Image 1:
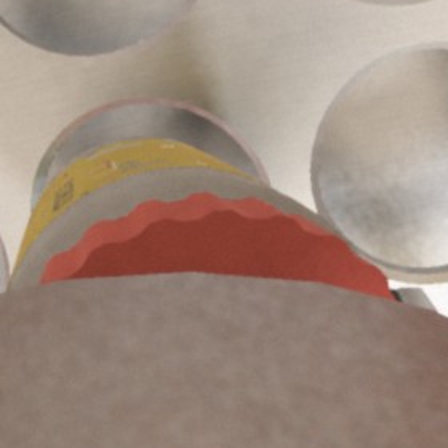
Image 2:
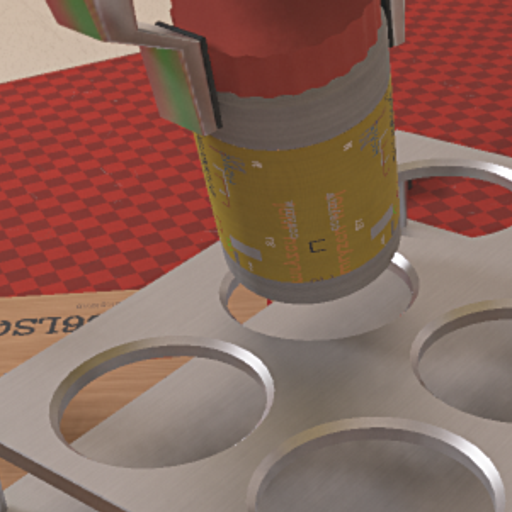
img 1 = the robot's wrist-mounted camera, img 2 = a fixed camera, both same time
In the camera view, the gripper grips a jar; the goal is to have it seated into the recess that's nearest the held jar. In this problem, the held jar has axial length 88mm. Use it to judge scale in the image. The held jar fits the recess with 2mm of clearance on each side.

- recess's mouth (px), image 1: (150, 220)
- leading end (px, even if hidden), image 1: (141, 253)
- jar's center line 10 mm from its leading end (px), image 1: (146, 264)
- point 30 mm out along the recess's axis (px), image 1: (130, 275)
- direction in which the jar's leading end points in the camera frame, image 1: [-0.15, -0.18, 0.97]
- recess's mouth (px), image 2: (318, 285)
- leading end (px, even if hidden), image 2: (312, 240)
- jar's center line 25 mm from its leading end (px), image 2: (302, 180)
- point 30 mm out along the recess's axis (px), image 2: (314, 197)
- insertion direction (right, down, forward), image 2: [0.08, 0.80, 0.59]
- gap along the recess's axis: 14.8 mm
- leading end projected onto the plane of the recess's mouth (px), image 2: (314, 283)
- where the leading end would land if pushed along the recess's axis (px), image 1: (151, 228)

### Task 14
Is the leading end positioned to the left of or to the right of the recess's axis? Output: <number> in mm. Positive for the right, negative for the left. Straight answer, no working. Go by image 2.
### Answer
-1.3

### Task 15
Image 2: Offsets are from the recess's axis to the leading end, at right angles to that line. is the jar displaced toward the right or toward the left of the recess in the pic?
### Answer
toward the left

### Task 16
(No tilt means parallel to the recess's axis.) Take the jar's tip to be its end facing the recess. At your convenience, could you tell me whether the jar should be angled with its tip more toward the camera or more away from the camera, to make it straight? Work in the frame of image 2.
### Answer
Toward

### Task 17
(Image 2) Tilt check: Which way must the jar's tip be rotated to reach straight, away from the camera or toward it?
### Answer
The tip must be rotated 18° toward the camera.

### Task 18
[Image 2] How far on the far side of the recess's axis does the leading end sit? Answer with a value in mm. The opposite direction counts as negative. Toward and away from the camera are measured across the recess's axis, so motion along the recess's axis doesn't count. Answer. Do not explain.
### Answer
+1.6

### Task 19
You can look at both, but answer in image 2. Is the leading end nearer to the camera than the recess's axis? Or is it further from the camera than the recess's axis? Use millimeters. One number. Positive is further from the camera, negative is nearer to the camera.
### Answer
+1.6

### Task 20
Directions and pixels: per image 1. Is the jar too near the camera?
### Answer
No

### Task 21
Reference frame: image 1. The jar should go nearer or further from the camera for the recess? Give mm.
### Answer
Nearer, 2.0 mm.
